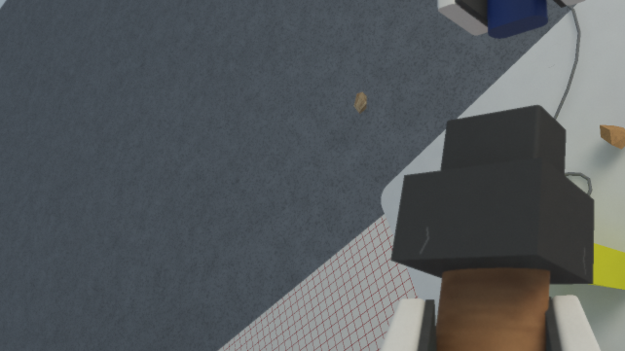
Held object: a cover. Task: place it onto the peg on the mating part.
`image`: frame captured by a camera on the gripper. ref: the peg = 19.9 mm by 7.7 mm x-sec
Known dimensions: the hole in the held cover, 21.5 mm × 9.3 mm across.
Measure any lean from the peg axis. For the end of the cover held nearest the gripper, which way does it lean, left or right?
left

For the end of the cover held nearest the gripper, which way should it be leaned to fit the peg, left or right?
right

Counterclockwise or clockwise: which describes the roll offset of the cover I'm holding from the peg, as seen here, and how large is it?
Clockwise, 2°.

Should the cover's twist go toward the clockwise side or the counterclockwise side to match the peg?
counterclockwise

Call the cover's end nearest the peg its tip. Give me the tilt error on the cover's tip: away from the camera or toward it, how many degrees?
Away from the camera, 6°

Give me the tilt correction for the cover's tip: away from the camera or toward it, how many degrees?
Toward the camera, 6°

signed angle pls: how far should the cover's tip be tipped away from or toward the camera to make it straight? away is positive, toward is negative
-6°

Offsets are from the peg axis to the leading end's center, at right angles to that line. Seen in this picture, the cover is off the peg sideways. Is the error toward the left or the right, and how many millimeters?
Toward the left, 4 mm

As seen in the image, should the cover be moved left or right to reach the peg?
Right

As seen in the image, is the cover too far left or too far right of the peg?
Too far left
